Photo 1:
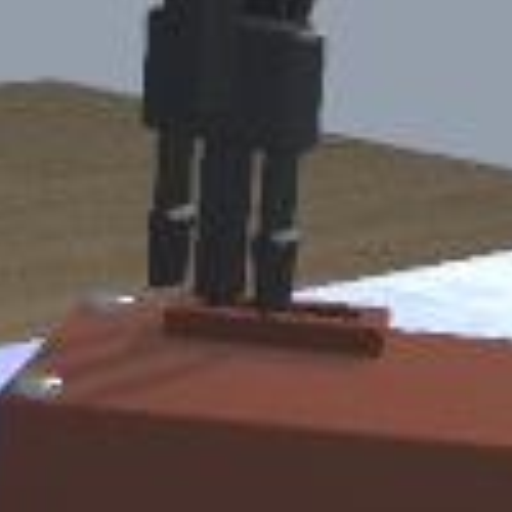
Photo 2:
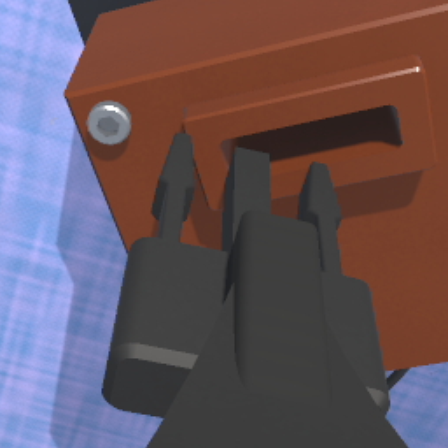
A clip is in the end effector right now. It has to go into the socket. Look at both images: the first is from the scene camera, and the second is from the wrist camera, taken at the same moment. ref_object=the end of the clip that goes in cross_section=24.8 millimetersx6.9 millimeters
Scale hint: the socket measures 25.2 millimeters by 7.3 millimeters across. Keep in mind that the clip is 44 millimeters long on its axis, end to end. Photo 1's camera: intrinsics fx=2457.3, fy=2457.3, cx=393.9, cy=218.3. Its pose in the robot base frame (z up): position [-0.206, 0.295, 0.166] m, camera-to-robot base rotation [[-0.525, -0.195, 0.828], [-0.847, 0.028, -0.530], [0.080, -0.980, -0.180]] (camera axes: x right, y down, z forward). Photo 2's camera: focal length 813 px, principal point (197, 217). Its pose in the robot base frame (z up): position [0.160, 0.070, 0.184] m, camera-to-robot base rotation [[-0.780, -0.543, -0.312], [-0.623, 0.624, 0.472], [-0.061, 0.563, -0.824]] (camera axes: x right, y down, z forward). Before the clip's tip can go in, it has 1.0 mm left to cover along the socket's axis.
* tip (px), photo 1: (218, 296)
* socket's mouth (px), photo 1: (279, 307)
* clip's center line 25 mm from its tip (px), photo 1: (228, 139)
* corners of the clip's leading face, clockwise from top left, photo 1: (147, 286), (174, 279), (290, 307), (264, 315)
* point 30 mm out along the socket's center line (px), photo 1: (293, 116)
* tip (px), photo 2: (246, 168)
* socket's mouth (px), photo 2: (309, 144)
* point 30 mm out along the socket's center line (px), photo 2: (324, 277)
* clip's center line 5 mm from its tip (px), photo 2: (246, 187)
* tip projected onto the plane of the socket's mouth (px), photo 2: (246, 164)
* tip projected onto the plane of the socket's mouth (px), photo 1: (218, 303)
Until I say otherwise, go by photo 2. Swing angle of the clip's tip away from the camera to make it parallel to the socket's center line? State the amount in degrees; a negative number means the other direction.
2
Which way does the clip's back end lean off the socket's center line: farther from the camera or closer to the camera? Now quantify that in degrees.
farther, 2°
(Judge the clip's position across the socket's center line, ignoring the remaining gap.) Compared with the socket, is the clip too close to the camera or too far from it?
Too far
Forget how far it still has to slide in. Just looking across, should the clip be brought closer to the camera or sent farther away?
closer
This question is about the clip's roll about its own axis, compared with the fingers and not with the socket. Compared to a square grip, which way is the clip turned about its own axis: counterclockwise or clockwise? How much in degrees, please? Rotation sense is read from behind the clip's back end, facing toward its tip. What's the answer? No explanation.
0°
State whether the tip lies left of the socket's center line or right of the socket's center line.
left
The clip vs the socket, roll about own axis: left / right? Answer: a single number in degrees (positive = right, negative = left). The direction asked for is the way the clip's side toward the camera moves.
28
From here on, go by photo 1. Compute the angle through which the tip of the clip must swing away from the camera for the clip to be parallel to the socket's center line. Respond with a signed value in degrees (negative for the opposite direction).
-2
